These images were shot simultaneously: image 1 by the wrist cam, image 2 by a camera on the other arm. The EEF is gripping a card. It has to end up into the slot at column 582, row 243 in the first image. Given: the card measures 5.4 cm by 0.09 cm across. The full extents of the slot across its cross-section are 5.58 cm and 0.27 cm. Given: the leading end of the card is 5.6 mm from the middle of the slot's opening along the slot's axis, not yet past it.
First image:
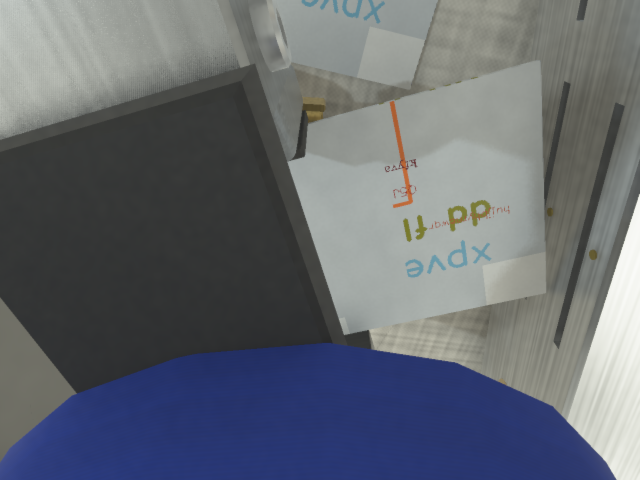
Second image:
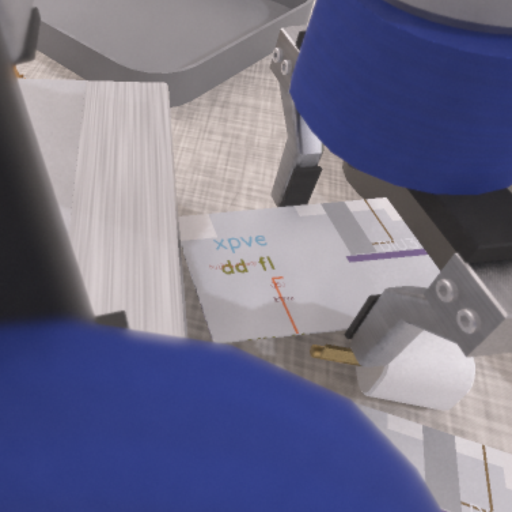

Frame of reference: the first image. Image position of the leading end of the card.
(543, 191)

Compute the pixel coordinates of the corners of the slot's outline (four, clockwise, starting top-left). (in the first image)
(615, 102), (624, 106), (558, 349), (553, 341)

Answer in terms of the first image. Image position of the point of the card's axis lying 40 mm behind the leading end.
(358, 235)

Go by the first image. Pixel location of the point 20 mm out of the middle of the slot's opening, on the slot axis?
(483, 250)

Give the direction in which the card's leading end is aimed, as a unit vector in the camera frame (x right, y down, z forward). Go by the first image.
[0.96, -0.23, -0.13]

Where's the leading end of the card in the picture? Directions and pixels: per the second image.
(190, 274)

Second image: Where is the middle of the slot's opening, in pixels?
(176, 240)

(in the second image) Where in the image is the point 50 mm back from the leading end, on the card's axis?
(328, 260)

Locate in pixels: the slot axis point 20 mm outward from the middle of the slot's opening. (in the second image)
(234, 243)

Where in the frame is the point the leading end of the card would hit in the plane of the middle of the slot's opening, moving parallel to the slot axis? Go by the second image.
(174, 273)

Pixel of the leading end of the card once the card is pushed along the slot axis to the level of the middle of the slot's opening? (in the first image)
(570, 190)

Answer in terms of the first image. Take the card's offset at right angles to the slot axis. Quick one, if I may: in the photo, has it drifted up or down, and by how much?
Up, 11.2 mm

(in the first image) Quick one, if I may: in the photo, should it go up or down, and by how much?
Down, 11.2 mm

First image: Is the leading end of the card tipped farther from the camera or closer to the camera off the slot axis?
closer

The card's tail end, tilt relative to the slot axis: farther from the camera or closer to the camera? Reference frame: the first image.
farther

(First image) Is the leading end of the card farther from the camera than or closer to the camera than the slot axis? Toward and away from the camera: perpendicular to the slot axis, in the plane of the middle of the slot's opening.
farther

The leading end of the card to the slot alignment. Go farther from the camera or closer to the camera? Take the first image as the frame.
closer

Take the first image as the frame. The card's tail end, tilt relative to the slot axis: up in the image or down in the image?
down

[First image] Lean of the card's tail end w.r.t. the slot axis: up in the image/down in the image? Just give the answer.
down
